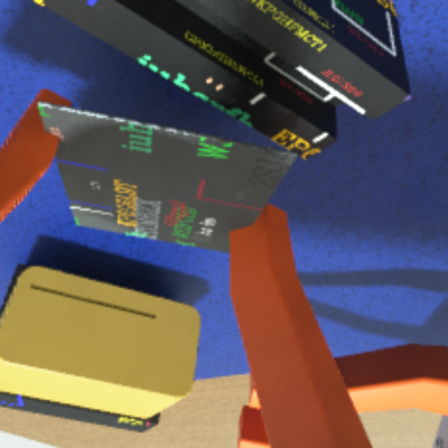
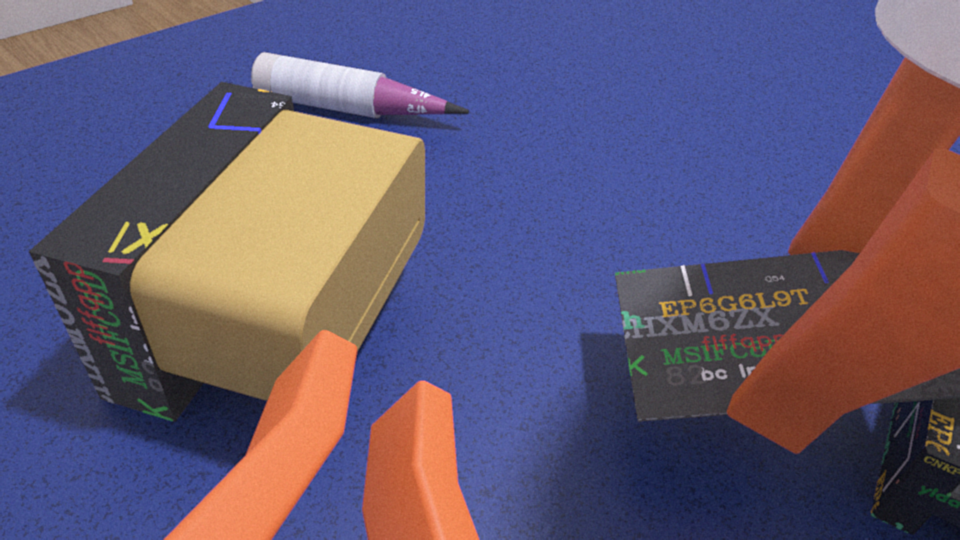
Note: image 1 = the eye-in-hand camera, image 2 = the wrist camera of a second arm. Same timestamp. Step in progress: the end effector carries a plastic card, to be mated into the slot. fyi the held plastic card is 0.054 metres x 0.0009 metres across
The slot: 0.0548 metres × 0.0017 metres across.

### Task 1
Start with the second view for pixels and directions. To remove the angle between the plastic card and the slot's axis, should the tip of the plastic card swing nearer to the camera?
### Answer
No
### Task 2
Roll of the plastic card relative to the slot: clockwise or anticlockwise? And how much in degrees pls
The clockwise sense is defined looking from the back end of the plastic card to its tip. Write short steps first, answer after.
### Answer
Across its tip, its midline runs from (615, 276) to (636, 415)
Matched to the slot, that would run from (615, 276) to (636, 415)
So it's rolled about 0°
Final answer: 0°
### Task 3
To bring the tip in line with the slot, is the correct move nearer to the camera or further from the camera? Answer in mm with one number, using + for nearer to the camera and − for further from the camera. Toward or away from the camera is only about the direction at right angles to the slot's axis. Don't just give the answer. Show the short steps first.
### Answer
The second view: tip at (625, 339), slot at (387, 274)
The first view: tip at (156, 238), slot at (95, 301)
Let g be the gap along the axis, d the offset away from the second view's camera, and s the offset downward in the second view
s ≈ 1.6 mm
In the second view it looks 66.6 mm out along the axis: 0.96 g + 0.29 d = 66.6
In the first view it looks 3.1 mm across the axis (right is positive): -0.93 d + 0.37 s = 3.1
Solving: g = 70.2 mm, d = -2.7 mm
Final answer: -2.7
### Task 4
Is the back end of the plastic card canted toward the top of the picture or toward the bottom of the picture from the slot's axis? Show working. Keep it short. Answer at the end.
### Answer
Tip at (625, 339)
30 mm back along its center line: (738, 329)
If it were straight, that would be at (737, 367)
The difference has a component of 37.4 px toward the top of the picture
At about 3.76 px/mm, that's 37.4 / 3.76 = 9.9 mm
Its back end leans asin(9.9 / 30) = 19° that way, so its tip points toward the bottom of the picture
Final answer: Up
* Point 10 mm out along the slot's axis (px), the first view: (101, 293)
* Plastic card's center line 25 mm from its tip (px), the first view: (159, 216)
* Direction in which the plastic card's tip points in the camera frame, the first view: [-0.17, 0.50, 0.85]
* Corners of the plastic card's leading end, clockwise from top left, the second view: (615, 275), (636, 414), (637, 417), (615, 277)
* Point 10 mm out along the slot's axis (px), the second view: (419, 282)
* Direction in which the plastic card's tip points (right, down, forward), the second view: [-0.99, 0.10, 0.13]
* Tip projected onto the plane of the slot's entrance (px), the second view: (383, 279)
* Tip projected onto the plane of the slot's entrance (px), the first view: (101, 305)
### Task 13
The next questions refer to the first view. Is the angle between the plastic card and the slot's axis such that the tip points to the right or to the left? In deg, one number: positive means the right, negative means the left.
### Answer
16
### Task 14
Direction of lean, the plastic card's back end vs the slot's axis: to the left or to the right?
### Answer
Left
